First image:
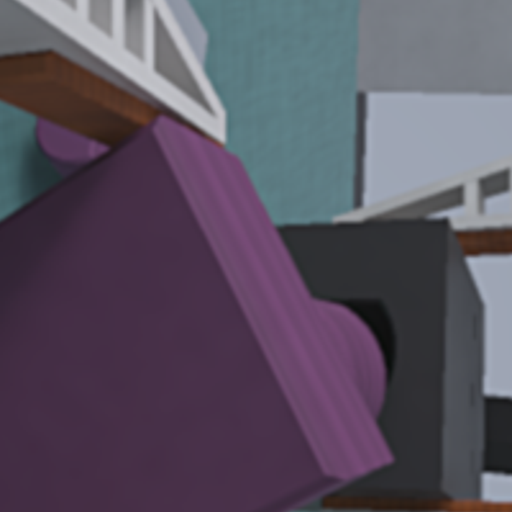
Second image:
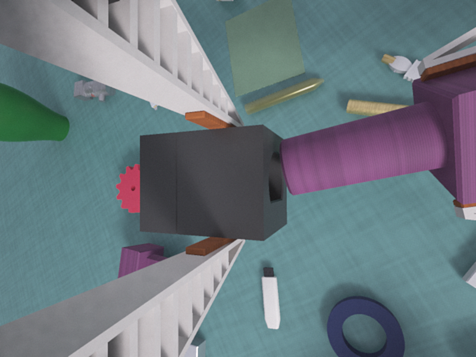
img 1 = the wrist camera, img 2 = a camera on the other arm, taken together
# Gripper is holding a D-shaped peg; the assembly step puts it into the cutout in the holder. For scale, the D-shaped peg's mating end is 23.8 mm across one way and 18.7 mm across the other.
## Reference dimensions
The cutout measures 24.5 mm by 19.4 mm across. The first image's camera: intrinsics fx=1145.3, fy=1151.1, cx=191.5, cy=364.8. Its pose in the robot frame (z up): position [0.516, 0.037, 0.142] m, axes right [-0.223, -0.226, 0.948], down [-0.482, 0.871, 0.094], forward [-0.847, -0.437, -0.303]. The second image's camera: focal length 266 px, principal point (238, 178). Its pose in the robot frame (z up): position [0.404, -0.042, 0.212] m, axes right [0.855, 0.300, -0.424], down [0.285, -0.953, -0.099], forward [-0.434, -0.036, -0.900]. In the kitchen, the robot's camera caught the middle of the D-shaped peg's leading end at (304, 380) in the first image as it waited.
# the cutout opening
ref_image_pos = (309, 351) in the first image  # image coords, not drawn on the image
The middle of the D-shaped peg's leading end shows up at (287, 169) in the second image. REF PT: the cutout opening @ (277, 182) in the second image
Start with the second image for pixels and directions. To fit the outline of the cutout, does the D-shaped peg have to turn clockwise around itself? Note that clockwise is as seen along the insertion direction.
yes
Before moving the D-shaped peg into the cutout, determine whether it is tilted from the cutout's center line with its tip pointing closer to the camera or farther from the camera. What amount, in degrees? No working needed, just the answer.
1° closer
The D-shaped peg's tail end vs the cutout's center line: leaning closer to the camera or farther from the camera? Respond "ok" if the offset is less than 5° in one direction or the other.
ok
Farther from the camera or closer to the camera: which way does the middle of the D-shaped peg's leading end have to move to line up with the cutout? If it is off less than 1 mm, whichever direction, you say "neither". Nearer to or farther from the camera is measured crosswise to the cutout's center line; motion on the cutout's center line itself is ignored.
neither
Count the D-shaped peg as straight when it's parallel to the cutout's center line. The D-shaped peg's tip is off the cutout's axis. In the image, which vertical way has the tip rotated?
Down
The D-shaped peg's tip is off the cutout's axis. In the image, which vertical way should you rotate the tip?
Up
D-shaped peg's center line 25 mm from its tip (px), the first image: (250, 382)
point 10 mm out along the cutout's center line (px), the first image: (292, 336)
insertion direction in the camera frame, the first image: [0.34, 0.20, 0.92]
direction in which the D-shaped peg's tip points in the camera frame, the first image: [0.35, 0.00, 0.93]
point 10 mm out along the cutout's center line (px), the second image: (302, 182)
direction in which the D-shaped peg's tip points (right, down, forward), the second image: [-0.91, 0.21, 0.35]
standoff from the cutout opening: 4.3 mm
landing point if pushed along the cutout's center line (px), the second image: (276, 169)
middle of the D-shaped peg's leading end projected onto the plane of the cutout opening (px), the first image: (311, 386)
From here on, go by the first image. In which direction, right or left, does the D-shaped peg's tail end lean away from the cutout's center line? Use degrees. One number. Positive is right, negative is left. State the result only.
-1
